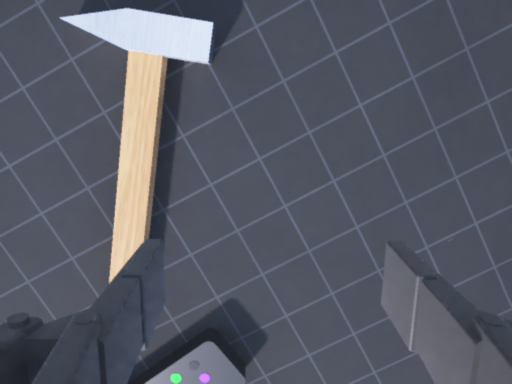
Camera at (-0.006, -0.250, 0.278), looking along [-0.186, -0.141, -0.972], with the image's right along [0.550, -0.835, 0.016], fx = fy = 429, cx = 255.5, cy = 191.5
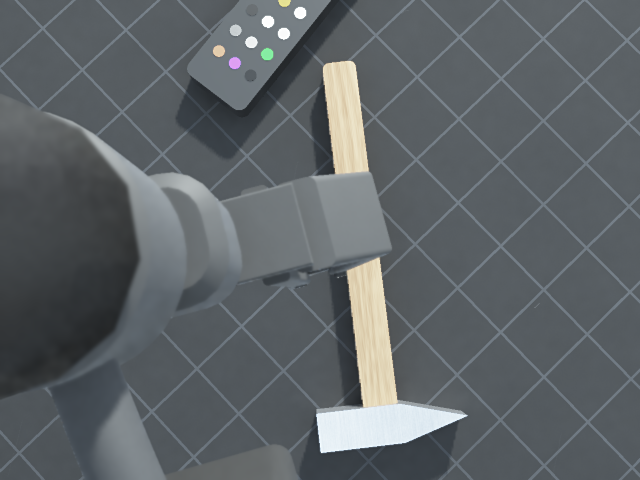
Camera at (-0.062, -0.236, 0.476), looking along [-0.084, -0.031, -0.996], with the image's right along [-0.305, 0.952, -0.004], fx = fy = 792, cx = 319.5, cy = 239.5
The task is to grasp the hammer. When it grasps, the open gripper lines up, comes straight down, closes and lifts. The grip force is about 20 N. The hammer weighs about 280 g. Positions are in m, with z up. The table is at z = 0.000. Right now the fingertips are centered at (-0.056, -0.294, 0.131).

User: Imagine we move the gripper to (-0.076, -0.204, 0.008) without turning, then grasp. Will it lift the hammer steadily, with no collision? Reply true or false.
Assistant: true
